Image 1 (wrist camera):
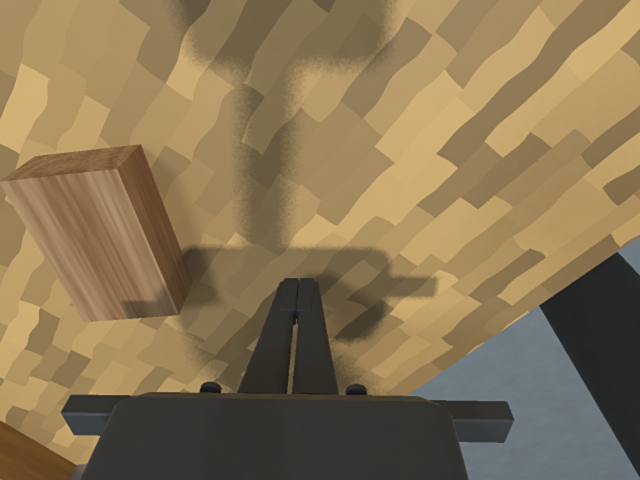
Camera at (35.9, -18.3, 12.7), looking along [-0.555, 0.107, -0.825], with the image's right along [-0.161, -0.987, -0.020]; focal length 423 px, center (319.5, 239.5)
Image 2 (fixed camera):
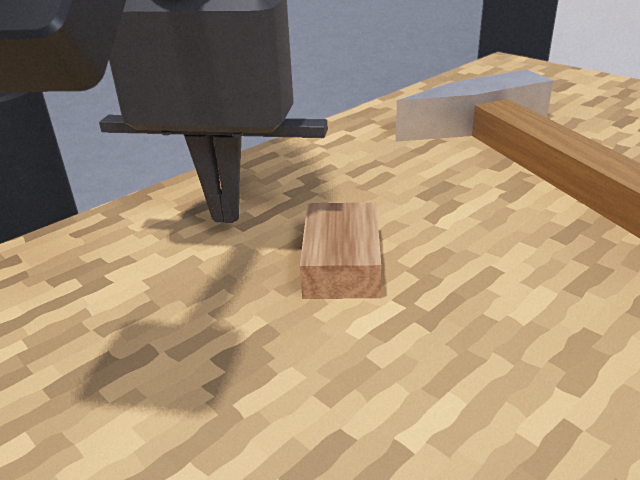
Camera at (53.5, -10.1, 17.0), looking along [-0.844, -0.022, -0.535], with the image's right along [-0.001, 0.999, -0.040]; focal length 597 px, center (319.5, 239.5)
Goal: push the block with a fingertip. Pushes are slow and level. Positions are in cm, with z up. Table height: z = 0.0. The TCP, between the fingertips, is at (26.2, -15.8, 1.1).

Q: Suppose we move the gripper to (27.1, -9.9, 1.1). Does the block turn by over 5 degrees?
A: Yes.

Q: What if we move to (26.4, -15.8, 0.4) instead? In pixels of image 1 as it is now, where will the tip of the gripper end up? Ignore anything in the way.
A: (299, 268)

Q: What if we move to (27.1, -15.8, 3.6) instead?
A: (289, 317)

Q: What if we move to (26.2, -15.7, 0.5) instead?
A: (299, 272)

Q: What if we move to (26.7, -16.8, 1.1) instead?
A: (327, 271)

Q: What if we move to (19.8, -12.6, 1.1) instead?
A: (258, 400)
